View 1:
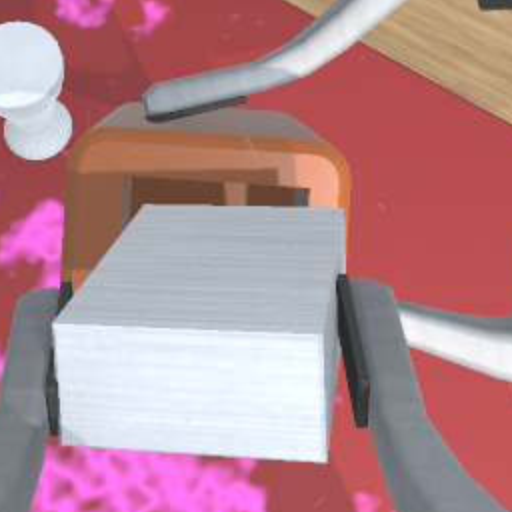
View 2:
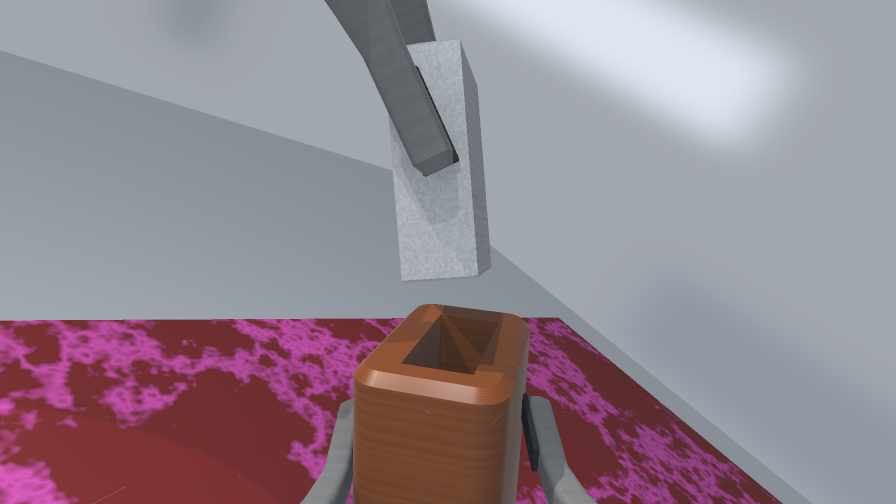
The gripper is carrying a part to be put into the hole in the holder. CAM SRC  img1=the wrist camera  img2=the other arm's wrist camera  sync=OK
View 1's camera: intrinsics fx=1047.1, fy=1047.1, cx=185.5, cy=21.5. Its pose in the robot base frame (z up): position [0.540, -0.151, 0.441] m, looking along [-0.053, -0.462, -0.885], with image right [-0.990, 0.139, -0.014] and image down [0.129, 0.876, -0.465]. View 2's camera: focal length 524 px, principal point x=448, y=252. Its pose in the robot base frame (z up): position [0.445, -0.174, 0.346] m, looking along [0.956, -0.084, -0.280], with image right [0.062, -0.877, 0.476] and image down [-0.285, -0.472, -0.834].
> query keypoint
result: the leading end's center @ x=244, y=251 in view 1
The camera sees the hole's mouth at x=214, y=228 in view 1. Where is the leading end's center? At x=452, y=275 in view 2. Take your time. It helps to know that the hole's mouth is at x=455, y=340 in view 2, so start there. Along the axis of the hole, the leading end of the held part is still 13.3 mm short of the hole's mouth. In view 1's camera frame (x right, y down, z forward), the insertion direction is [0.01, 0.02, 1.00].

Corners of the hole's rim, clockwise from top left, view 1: x=124, y=175, x=309, y=188, x=304, y=280, x=118, y=268
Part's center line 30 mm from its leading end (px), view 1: x=197, y=366
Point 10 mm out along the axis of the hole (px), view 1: x=215, y=242
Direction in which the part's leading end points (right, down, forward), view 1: [0.20, -0.14, 0.97]
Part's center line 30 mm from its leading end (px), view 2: x=438, y=99
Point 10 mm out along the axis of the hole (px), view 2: x=457, y=288
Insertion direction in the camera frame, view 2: [-0.04, 0.97, 0.23]
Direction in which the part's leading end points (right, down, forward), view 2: [0.08, 1.00, 0.01]
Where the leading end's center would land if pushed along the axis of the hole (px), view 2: x=448, y=347
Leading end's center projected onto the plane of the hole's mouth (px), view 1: x=240, y=232
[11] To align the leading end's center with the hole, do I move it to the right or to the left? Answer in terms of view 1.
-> Left
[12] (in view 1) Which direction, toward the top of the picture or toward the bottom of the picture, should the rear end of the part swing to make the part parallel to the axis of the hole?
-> Up
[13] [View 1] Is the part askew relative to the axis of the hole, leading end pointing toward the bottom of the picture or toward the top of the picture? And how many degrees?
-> Up, 9°
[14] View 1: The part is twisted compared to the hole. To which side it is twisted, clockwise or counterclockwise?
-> Counterclockwise
